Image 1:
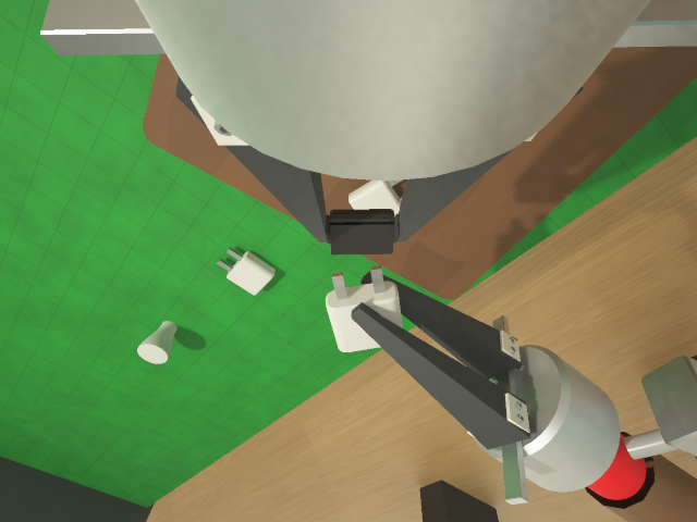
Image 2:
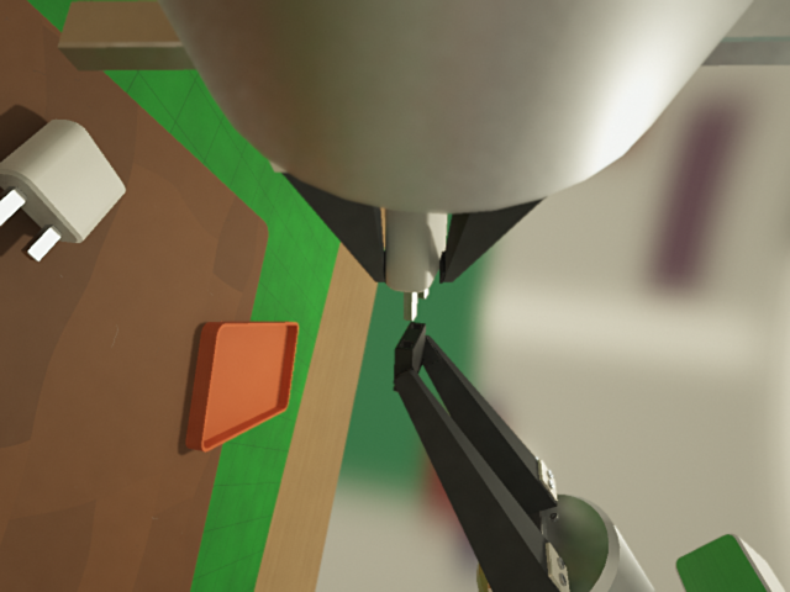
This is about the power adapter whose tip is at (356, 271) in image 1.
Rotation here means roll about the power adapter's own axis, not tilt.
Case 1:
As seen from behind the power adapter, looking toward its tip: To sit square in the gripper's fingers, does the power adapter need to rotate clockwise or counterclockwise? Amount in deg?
counterclockwise, 17°
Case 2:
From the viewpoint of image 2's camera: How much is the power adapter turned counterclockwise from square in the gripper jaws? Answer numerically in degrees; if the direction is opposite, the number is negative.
-17
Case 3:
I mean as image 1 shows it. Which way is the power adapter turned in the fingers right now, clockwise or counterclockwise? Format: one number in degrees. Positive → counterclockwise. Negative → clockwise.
17
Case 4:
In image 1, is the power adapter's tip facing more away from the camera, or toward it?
toward
